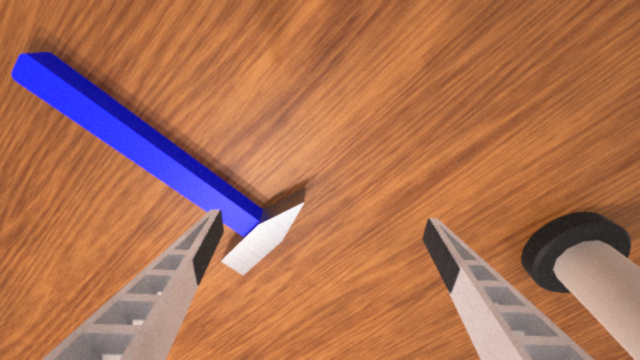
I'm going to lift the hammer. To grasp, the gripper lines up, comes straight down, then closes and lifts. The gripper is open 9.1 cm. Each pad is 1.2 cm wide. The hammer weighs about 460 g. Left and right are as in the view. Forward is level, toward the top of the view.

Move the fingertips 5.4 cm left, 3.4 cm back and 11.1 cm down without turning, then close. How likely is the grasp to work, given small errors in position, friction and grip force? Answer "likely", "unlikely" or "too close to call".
unlikely

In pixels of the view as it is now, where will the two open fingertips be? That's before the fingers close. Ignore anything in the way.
[204, 177] and [312, 182]

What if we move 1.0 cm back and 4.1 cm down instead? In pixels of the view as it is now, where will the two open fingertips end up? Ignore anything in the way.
[246, 194] and [399, 201]

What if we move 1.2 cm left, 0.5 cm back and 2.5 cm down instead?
[216, 201] and [385, 208]

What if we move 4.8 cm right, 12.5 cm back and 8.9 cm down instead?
[324, 275] and [421, 279]

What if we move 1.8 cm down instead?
[233, 200] and [413, 207]
